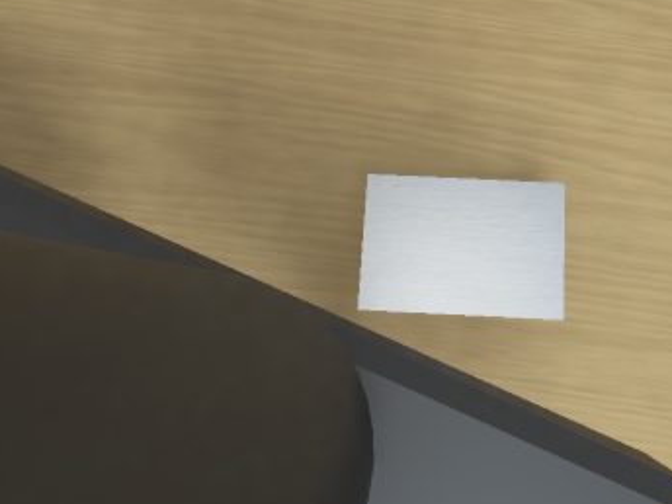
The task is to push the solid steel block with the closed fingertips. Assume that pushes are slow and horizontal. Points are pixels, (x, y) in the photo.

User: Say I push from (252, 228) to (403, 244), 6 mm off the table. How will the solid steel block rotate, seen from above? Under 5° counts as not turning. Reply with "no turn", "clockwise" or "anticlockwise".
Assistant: no turn

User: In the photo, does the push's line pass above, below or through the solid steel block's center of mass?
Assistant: Through it

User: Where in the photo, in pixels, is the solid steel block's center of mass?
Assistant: (461, 249)

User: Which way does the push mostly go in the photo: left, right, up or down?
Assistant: right
